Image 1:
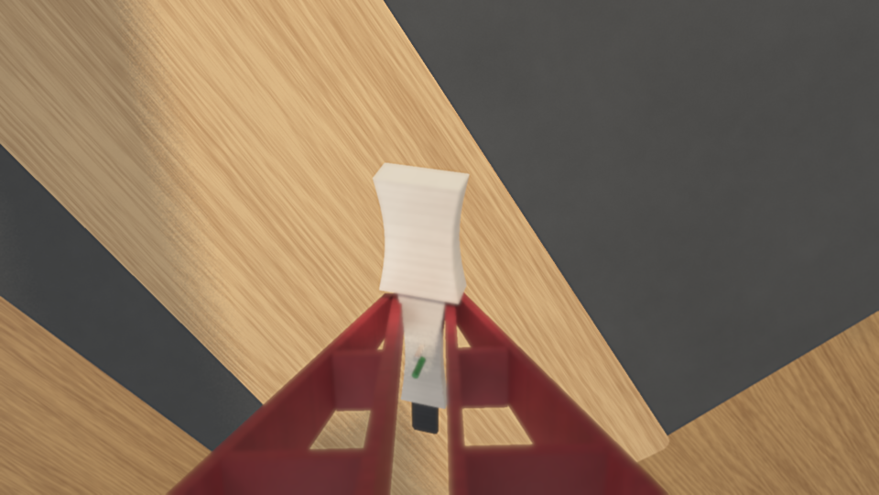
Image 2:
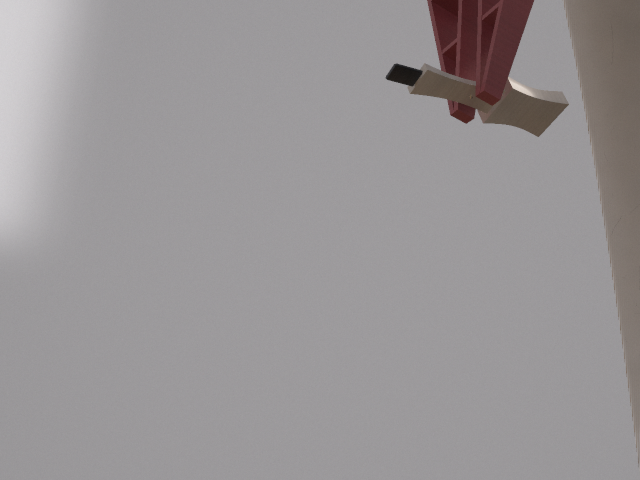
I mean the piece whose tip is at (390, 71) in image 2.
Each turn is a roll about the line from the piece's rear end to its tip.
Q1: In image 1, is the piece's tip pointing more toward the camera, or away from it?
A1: away
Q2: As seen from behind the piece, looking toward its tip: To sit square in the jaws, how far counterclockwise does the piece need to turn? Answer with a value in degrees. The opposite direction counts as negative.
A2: 17
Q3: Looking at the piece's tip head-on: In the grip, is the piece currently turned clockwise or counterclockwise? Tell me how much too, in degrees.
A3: counterclockwise, 17°
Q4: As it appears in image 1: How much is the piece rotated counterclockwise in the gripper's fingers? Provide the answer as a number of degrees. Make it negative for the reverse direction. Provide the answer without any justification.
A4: -17
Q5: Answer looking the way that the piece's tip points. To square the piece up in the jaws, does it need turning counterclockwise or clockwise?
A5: counterclockwise
